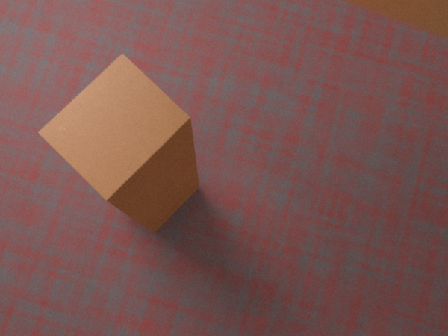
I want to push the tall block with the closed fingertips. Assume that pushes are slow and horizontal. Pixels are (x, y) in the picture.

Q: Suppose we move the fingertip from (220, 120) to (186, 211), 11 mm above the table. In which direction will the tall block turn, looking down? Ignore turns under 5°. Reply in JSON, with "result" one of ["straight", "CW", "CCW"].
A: {"result": "CW"}
